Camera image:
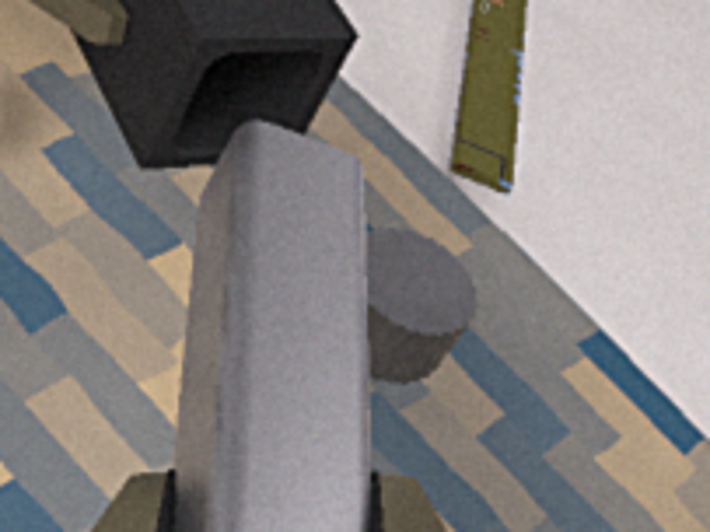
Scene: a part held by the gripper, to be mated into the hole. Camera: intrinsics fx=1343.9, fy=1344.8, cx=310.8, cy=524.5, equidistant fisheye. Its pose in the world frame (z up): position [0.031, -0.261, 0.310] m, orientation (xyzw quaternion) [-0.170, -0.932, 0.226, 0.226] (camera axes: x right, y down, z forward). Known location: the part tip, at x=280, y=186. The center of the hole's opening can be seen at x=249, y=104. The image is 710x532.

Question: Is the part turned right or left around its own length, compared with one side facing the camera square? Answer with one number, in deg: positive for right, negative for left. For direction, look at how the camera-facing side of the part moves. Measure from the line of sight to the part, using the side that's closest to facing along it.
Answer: +22
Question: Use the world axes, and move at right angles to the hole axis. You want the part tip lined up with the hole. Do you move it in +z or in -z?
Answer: +z
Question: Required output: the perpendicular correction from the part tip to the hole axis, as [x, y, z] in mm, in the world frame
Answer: [-0.2, 0.0, 3.3]
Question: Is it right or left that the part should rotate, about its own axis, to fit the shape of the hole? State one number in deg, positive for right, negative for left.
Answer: -3
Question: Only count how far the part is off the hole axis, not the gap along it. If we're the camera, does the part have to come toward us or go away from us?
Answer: toward us
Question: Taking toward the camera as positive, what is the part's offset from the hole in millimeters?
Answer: -2 mm
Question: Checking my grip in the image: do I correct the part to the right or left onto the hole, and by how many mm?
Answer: Right, 2 mm
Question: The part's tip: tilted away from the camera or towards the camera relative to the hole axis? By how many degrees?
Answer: away, 22°
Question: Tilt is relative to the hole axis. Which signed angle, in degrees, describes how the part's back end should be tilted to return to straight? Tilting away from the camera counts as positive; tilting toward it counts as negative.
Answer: +22°
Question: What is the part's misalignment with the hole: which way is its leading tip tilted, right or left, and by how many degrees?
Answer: Right, 19 degrees
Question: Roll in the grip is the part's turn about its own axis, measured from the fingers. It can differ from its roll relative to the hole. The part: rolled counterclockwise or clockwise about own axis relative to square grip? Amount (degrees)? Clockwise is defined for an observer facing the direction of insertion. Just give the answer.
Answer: clockwise, 25°
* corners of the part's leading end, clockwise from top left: x=244, y=114, x=372, y=161, x=313, y=253, x=191, y=211
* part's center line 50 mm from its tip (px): x=270, y=438
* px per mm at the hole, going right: 6.4
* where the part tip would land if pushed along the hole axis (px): x=241, y=118
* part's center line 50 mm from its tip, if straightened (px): x=429, y=457
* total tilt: 29°
